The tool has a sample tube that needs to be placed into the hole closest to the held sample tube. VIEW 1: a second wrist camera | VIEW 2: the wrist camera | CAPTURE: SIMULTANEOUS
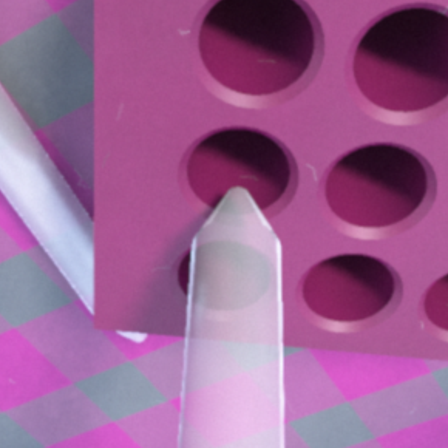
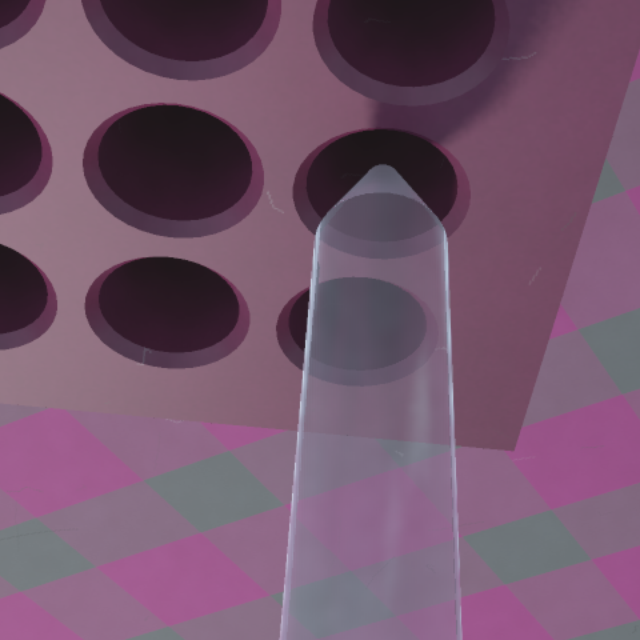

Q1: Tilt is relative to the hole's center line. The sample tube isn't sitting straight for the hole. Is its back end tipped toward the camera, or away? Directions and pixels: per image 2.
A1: Toward
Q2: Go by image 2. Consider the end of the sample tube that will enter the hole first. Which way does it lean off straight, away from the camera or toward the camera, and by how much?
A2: Away from the camera, 7°
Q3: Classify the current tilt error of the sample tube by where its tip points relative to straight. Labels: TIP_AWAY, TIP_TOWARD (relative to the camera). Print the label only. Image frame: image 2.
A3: TIP_AWAY
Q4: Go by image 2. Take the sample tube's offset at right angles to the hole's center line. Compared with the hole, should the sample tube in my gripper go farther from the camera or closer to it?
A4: It should go farther from the camera.
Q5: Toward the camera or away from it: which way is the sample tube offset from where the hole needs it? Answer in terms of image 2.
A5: Toward
